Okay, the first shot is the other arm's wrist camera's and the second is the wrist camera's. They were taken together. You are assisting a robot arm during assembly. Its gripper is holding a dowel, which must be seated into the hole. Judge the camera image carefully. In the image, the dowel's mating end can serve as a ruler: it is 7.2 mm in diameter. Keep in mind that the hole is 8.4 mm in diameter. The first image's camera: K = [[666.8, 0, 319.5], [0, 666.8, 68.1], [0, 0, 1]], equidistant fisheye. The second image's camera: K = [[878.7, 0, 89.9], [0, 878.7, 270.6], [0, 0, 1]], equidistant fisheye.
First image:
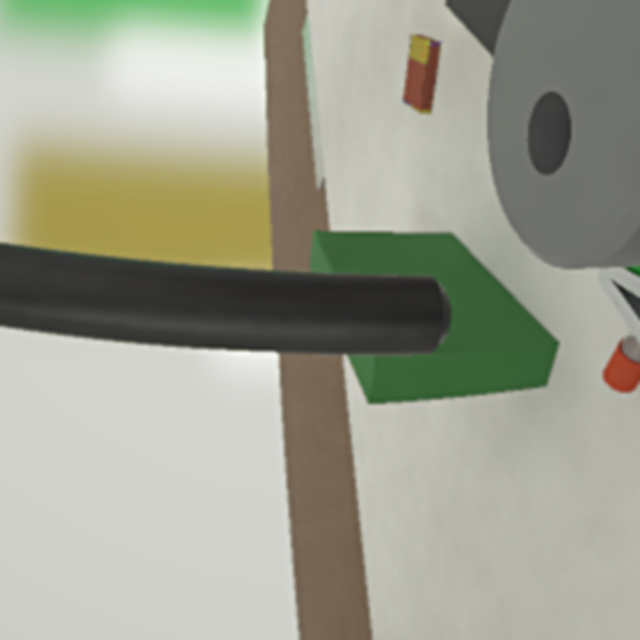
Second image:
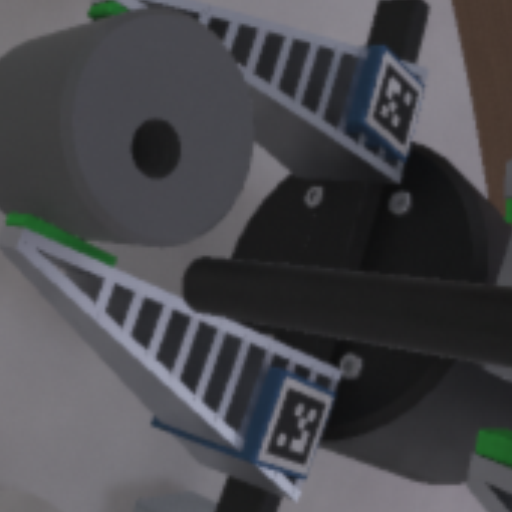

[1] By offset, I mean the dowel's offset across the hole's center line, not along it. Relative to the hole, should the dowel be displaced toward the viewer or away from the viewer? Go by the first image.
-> Away from the viewer
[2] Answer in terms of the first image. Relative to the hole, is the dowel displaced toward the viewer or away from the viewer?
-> Toward the viewer
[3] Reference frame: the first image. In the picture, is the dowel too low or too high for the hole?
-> It's too low in the picture.
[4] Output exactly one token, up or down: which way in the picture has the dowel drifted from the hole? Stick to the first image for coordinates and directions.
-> down
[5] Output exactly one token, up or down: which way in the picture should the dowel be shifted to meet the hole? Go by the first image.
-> up
